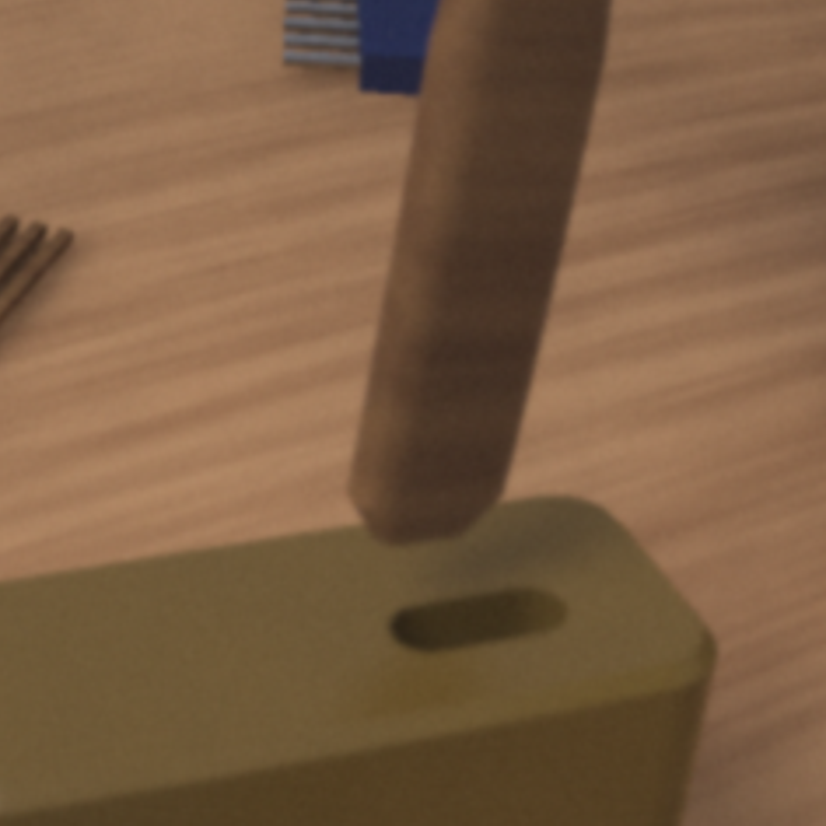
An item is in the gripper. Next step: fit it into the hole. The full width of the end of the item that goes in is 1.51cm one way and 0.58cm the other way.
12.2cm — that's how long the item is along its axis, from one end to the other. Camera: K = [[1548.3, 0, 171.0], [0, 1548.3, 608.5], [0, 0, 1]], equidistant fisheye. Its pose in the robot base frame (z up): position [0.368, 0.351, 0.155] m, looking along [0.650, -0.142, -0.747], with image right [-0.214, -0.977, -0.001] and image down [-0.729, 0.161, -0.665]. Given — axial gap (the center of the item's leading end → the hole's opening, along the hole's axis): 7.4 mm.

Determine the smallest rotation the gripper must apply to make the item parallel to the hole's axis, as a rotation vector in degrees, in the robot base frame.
[-9, 0, 2]
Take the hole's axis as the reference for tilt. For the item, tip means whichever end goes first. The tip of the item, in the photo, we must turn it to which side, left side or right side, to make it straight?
right
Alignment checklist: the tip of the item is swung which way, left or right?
left
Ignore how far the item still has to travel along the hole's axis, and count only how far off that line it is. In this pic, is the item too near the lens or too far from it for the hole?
Too far
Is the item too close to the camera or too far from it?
Too far
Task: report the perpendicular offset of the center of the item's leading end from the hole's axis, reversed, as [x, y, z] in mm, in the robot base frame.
[-3.8, -4.5, 0.9]
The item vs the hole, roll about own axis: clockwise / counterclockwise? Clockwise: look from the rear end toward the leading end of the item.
Counterclockwise
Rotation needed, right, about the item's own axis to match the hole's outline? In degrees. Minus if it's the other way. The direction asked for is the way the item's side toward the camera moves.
-14
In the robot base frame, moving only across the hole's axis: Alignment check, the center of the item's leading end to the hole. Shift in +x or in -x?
-x
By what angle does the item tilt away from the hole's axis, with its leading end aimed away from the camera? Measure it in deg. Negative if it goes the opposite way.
-4
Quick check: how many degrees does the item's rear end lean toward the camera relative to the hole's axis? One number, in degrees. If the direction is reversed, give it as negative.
-4
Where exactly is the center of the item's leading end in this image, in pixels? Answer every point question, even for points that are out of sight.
[418, 531]
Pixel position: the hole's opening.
[479, 619]
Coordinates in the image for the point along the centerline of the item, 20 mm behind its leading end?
[466, 314]
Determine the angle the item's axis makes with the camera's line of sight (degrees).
61
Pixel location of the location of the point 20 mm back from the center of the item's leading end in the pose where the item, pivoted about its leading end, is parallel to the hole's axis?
[426, 315]
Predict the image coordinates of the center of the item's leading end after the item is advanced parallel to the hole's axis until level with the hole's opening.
[414, 602]
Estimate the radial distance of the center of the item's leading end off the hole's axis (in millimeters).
6.0
